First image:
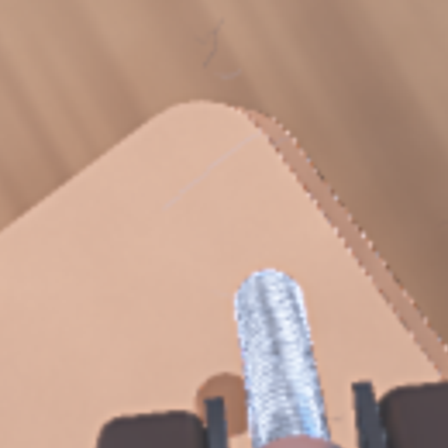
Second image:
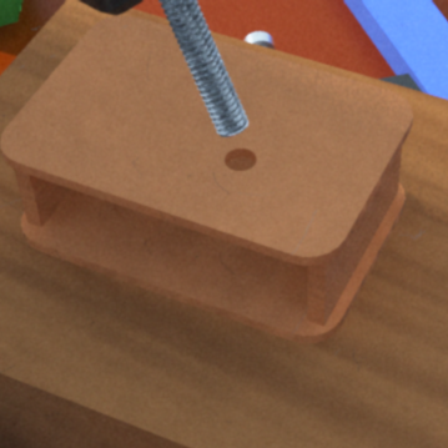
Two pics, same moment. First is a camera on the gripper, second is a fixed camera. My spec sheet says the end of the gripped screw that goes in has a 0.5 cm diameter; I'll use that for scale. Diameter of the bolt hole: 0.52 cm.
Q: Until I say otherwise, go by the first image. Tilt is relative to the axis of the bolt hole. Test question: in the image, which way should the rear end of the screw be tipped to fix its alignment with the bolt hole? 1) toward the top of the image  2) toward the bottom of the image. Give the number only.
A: 1
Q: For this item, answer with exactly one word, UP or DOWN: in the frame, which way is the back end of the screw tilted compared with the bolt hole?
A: DOWN
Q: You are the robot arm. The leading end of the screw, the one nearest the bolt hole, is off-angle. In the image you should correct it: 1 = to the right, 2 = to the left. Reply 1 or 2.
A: 1
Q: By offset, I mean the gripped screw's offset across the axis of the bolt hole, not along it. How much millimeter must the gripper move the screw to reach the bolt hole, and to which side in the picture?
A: 5.5 mm to the left
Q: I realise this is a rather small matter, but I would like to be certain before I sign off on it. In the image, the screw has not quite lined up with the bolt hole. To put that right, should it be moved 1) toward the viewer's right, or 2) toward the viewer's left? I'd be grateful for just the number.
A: 2
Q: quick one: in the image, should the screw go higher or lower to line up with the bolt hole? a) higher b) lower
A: b
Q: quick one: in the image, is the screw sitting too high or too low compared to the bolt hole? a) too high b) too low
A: a
